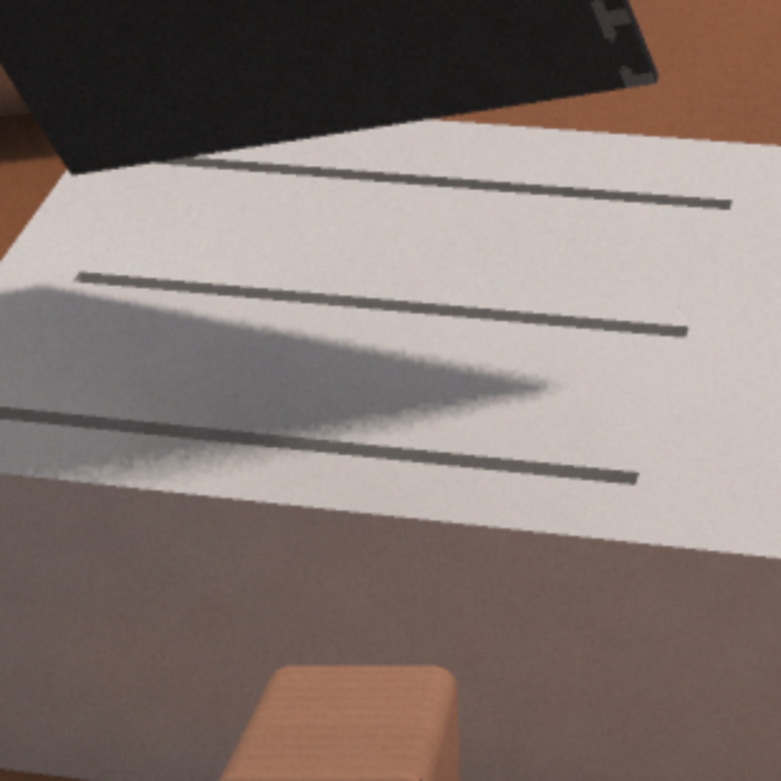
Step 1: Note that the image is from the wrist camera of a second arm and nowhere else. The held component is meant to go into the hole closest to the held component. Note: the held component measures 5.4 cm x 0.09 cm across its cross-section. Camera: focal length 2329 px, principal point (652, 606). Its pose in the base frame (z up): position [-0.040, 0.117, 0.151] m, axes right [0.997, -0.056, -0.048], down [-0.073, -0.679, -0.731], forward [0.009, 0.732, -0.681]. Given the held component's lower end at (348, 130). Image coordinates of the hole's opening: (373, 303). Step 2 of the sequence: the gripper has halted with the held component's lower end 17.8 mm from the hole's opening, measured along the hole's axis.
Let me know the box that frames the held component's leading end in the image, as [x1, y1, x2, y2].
[85, 80, 643, 175]
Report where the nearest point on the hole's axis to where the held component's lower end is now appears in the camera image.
(345, 121)
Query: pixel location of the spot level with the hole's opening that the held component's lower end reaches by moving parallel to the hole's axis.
(377, 313)
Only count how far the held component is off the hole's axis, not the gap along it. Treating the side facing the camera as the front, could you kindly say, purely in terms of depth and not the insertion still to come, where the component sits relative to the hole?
In front of it
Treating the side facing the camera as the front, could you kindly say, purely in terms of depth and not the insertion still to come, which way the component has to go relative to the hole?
Toward the back
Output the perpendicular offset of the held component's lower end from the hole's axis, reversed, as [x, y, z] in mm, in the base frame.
[-0.4, 1.5, 0.0]
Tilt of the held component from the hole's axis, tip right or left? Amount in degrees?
right, 17°
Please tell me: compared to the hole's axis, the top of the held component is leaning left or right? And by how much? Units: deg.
left, 17°
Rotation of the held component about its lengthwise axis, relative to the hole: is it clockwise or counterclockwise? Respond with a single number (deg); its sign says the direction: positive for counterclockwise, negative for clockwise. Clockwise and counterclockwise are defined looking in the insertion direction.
-3
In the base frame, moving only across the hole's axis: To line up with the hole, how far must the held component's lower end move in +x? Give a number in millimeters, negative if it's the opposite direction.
-0.4
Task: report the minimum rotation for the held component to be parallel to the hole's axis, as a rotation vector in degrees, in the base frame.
[-1, 17, 0]
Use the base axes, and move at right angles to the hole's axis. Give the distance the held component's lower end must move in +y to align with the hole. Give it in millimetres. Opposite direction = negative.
1.5
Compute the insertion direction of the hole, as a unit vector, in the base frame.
[0.00, 0.00, -1.00]
